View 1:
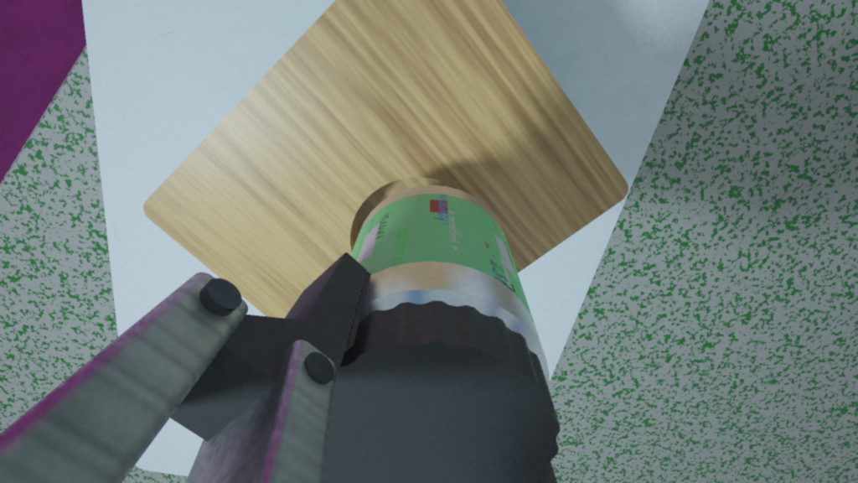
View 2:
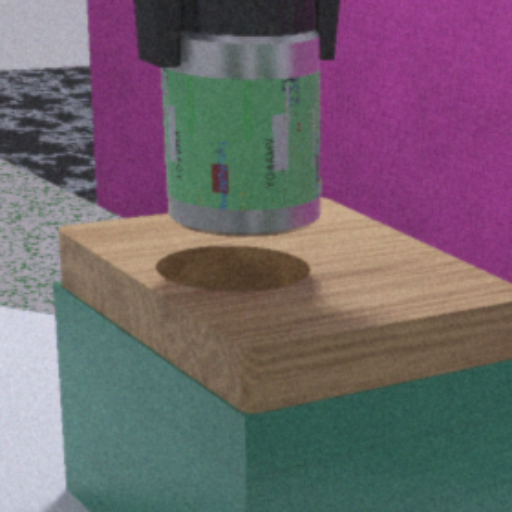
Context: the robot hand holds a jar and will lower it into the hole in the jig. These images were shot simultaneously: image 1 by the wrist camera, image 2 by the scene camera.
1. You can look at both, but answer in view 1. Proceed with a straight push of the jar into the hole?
No. Move the jar 5 mm left and 5 mm away from the camera. Then push it straight in.
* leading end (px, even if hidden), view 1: [431, 254]
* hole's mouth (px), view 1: [418, 243]
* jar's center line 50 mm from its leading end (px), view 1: [430, 350]
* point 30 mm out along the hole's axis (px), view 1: [416, 282]
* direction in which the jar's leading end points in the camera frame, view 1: [0.01, -0.44, 0.90]
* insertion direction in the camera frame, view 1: [0.01, -0.42, 0.91]
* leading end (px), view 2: [245, 218]
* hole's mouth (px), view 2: [234, 267]
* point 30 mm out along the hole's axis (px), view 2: [233, 184]
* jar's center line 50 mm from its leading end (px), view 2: [241, 71]
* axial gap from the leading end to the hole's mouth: 20 mm
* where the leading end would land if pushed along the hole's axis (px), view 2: [245, 272]
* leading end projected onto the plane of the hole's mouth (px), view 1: [431, 231]
